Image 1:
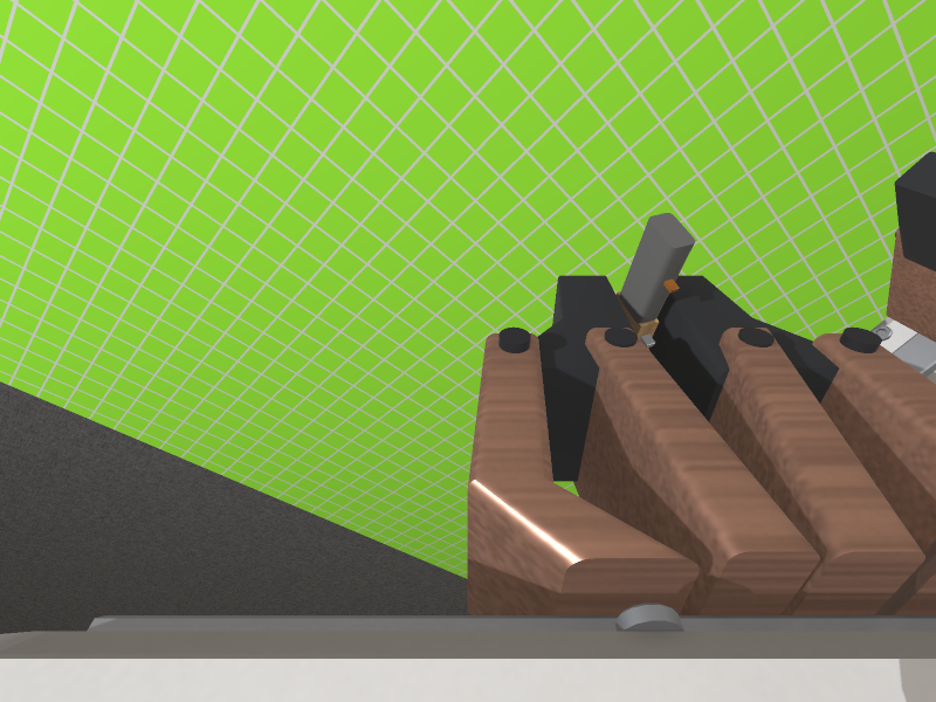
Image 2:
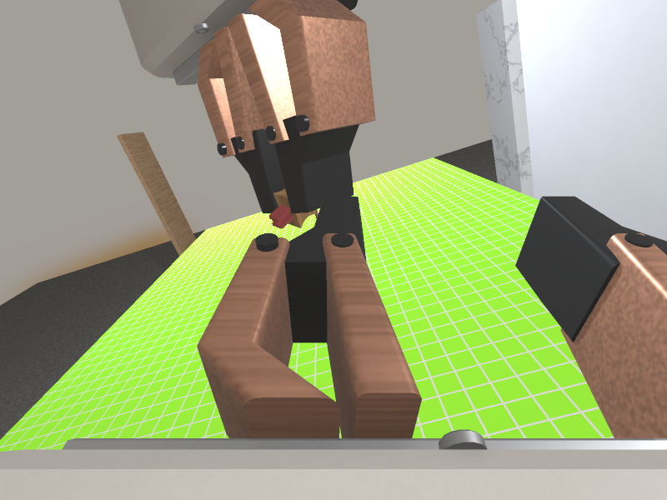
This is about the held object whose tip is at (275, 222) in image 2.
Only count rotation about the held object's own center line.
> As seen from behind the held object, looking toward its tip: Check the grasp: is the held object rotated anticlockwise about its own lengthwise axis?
yes

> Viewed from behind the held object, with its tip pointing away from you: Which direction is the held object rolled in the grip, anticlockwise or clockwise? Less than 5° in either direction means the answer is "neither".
anticlockwise

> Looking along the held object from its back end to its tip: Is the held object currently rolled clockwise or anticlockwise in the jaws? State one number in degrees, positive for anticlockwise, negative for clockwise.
19
